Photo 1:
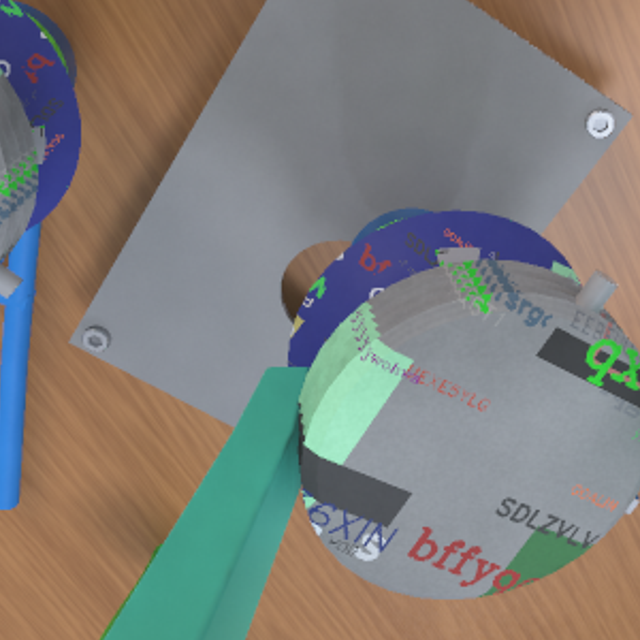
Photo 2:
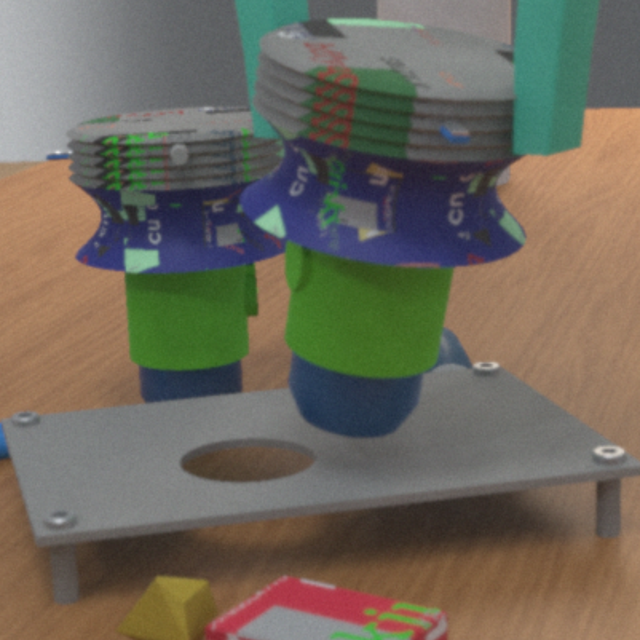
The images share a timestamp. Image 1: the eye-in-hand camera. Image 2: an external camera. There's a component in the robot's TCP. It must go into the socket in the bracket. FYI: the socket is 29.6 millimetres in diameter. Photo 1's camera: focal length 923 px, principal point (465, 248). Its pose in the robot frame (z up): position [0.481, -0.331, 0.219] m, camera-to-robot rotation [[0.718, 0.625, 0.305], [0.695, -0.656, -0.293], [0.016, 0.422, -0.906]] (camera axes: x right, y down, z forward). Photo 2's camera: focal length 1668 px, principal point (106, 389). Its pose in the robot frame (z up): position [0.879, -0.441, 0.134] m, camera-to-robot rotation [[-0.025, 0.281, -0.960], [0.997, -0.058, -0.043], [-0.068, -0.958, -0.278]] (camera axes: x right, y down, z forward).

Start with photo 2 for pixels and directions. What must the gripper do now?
Swing the component's back end 10° left and 8° to the far side, pivoting on its tip. Shift the component 22 mm left. Then guide it straight in.
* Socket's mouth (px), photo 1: (340, 294)
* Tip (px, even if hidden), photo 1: (402, 255)
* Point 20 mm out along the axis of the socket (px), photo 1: (330, 335)
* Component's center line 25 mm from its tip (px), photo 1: (423, 304)
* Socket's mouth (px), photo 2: (247, 459)
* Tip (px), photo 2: (349, 414)
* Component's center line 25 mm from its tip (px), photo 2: (366, 307)
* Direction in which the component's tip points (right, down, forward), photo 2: [-0.08, 0.90, 0.42]
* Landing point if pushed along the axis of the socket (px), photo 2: (350, 455)
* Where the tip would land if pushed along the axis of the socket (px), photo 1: (404, 238)
